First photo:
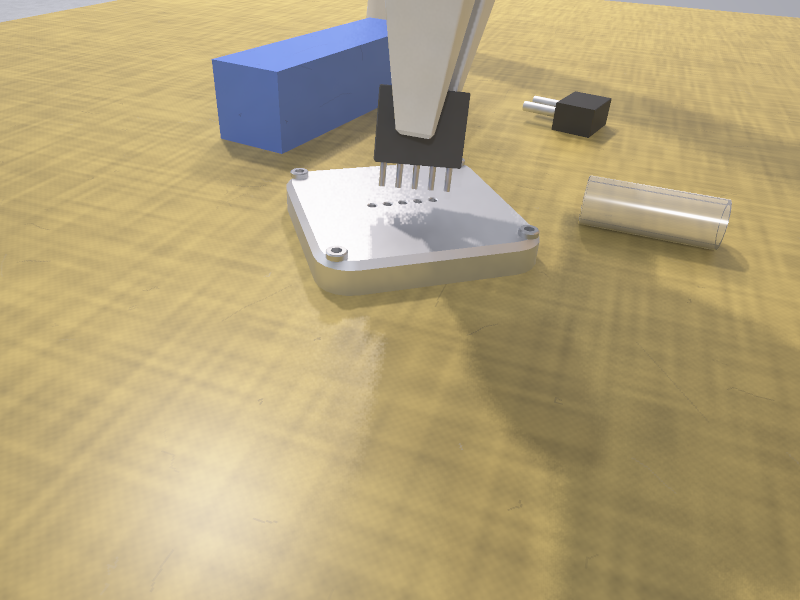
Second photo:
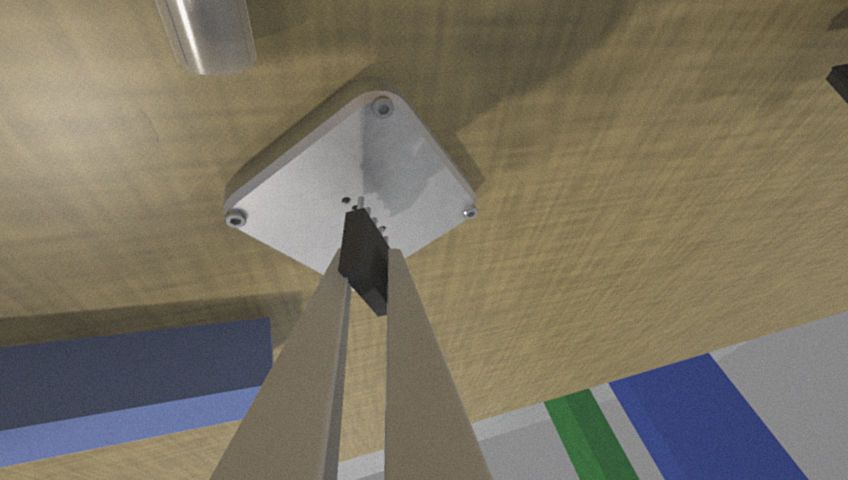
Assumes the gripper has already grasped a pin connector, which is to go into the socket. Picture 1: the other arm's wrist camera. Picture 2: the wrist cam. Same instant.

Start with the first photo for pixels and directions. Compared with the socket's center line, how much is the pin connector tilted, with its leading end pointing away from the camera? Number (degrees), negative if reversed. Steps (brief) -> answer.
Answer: If it were straight, the pin connector would be seen about 67° from end-on
It's seen about 81° from end-on
Its back end leans 81 - 67 = 14° farther from the camera, so its leading end points closer to the camera
Final answer: -14

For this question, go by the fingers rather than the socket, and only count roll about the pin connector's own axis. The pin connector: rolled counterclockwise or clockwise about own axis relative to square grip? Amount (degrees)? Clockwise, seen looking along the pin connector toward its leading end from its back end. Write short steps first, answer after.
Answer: Across its leading end, its midline runs from (378, 185) to (449, 191)
Square in the fingers, that would run from (380, 183) to (449, 193)
So it's rolled about 23° counterclockwise
Final answer: Counterclockwise, 23°

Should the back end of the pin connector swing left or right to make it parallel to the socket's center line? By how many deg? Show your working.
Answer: Leading end at (414, 188)
10 mm back along its center line: (417, 155)
If it were straight, that would be at (416, 157)
The difference has a component of 1.4 px right
At about 3.3 px/mm, that's 1.4 / 3.3 = 0.4 mm
Its back end leans asin(0.4 / 10) = 2° that way, so its leading end points left
Final answer: Left, 2°

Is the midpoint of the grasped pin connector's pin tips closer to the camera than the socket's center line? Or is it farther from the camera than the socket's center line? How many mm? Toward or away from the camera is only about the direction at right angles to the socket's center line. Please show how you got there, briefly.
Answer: The first photo: leading end at (414, 188), socket at (403, 202)
The second photo: leading end at (374, 219), socket at (365, 215)
Let g be the gap along the axis, d the offset away from the first photo's camera, and s the offset to the right in the first photo
s ≈ 3.3 mm
In the first photo it looks 4.4 mm out along the axis: 0.91 g + 0.41 d = 4.4
In the second photo it looks 2.6 mm across the axis (right is positive): -0.99 d - 0.15 s = 2.6
Solving: g = 6.2 mm, d = -3.1 mm
Final answer: Closer, 3.1 mm

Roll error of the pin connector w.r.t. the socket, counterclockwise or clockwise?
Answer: Clockwise

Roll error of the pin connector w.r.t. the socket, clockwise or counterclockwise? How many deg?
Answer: Clockwise, 14°

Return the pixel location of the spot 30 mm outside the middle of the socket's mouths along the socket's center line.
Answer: (407, 108)

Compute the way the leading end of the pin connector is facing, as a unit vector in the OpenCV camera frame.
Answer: [-0.09, 0.94, 0.34]

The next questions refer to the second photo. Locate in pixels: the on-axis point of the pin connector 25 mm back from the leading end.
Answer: (370, 281)

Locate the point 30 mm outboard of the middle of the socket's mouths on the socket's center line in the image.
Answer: (383, 284)

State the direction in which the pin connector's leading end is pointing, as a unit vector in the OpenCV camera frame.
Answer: [-0.04, -0.78, 0.62]

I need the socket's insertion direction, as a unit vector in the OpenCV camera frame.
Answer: [-0.29, -0.75, 0.60]

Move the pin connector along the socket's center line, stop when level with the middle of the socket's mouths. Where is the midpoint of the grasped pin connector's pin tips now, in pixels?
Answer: (370, 206)

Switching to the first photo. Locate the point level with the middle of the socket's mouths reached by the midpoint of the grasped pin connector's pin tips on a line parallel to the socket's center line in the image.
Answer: (413, 207)
